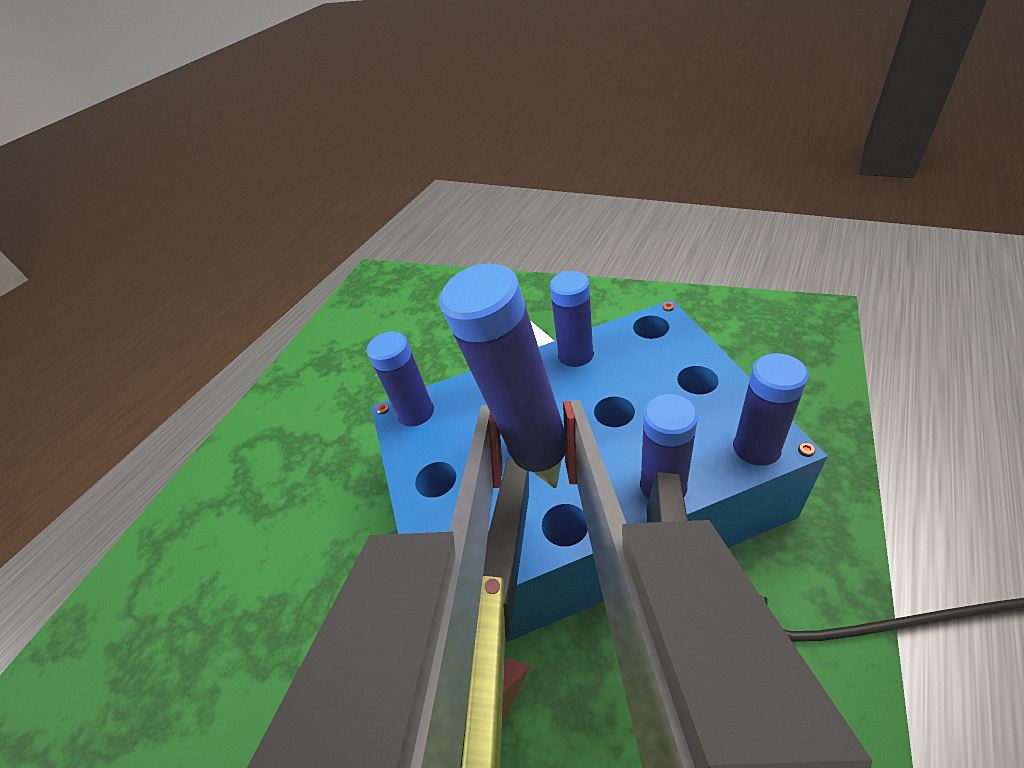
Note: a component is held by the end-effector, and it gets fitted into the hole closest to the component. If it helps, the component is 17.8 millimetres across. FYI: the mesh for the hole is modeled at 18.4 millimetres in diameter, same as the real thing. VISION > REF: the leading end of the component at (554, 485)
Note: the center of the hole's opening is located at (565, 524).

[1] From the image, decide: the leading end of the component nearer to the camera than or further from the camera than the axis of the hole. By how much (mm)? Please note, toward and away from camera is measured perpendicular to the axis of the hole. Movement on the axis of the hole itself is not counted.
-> Nearer, 4 mm
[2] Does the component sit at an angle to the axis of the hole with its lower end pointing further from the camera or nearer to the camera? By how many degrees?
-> Further, 2°
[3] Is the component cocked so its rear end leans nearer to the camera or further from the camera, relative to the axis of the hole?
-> Nearer
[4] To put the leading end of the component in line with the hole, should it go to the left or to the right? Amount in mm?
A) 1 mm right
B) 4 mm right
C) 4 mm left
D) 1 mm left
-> A
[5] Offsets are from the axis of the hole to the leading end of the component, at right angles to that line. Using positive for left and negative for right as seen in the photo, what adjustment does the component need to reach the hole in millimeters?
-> -1 mm
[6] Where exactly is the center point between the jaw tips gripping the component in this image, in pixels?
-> (532, 434)
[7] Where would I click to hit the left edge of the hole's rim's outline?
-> (541, 528)
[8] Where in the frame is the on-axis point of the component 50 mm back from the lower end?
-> (519, 395)
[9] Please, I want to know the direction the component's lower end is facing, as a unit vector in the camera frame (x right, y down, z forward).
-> [0.25, 0.63, 0.74]
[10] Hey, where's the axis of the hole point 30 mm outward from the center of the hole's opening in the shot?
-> (558, 482)
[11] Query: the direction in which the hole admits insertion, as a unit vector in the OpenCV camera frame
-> [0.15, 0.68, 0.72]
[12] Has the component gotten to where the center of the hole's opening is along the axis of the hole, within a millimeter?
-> No
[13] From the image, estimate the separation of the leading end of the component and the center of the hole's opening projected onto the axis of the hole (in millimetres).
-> 35 mm
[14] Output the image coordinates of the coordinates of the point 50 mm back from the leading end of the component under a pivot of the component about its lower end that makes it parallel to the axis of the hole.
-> (537, 385)
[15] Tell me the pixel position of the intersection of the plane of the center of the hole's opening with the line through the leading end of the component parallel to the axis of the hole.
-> (563, 534)
